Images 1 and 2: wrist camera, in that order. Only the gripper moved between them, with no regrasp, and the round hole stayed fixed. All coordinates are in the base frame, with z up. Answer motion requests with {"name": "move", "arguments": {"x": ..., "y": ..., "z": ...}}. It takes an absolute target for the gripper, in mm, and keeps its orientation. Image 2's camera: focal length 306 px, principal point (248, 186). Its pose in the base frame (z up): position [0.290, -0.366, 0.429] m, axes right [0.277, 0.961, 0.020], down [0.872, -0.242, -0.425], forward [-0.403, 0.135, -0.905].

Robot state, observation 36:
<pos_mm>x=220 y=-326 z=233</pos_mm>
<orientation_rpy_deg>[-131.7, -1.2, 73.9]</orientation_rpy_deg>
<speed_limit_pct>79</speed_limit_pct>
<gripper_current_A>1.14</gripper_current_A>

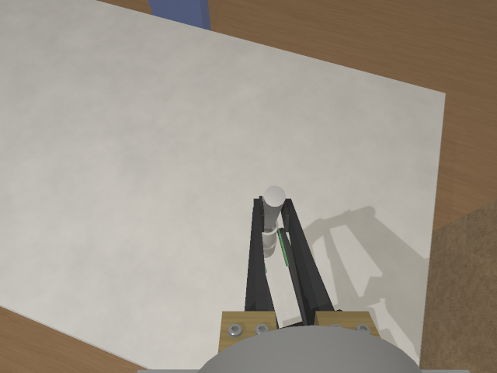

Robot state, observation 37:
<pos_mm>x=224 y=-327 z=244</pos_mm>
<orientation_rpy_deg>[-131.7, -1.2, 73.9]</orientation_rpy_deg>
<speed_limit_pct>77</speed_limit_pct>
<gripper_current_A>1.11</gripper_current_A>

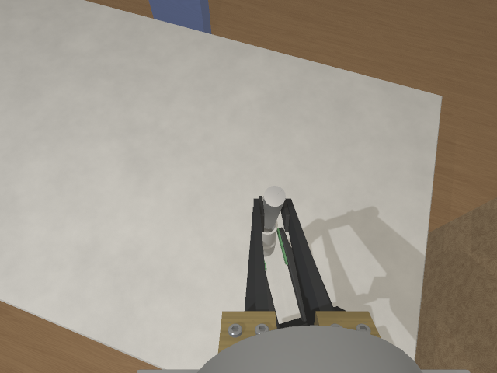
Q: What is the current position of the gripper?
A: x=224 y=-327 z=244

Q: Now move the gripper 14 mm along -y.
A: {"name": "move", "arguments": {"x": 224, "y": -341, "z": 244}}
